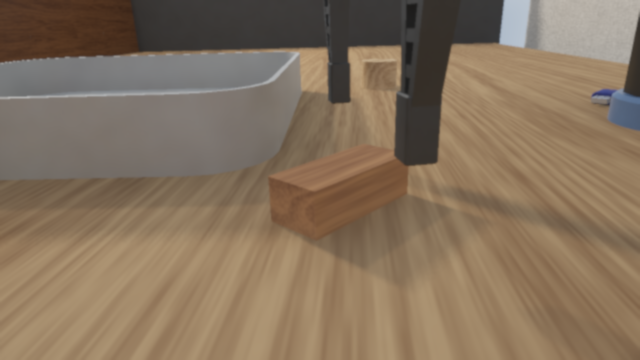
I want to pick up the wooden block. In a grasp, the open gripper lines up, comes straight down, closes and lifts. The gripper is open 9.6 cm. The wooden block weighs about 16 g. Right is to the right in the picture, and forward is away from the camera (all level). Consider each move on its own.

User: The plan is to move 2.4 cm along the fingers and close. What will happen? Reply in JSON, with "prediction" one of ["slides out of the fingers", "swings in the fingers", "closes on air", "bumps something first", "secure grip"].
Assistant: {"prediction": "secure grip"}

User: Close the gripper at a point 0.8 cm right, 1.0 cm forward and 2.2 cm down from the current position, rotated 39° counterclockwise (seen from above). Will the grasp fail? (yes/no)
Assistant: no

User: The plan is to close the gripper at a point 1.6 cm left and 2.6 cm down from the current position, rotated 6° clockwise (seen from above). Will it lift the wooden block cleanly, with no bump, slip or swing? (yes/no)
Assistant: yes

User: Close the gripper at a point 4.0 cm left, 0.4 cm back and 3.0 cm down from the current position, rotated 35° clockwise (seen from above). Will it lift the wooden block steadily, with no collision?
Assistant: No.
